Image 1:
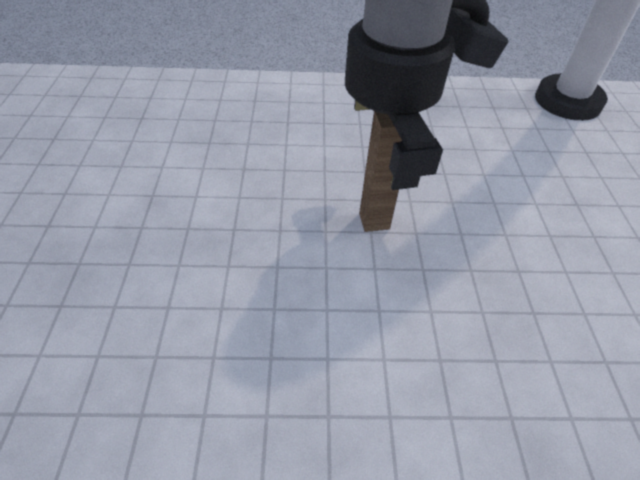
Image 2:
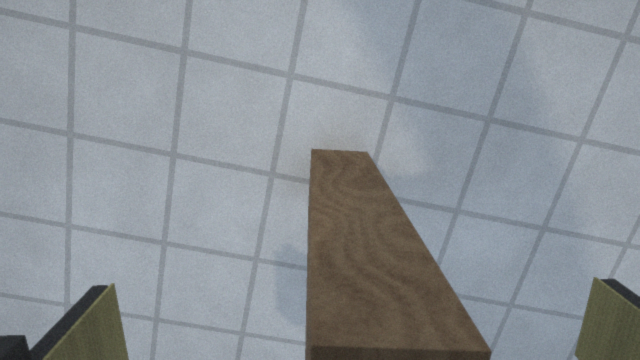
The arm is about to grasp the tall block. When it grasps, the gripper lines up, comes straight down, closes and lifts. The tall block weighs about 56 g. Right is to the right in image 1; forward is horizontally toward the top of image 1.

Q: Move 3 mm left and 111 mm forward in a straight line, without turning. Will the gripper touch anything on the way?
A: Yes
